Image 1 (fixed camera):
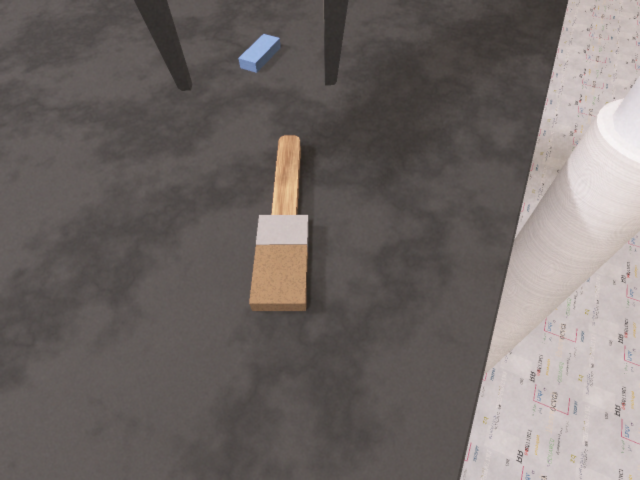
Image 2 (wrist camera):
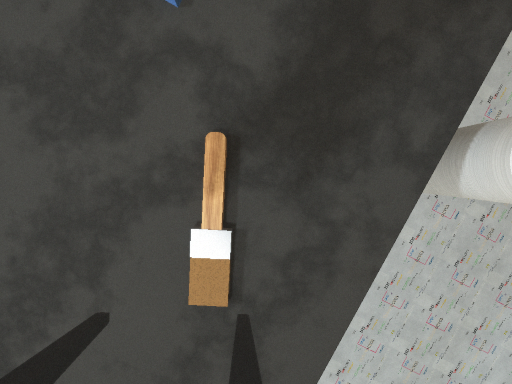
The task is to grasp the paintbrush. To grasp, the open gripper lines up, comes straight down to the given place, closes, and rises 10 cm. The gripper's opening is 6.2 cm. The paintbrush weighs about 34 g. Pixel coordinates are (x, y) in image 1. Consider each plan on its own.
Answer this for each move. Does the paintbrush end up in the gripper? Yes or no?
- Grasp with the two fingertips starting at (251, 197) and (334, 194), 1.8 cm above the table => No
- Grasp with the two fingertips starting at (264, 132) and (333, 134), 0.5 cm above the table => No
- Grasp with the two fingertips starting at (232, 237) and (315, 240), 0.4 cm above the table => Yes
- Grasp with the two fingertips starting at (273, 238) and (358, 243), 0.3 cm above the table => No
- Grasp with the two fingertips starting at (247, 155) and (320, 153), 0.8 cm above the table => Yes
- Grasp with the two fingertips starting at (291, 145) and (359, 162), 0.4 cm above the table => No
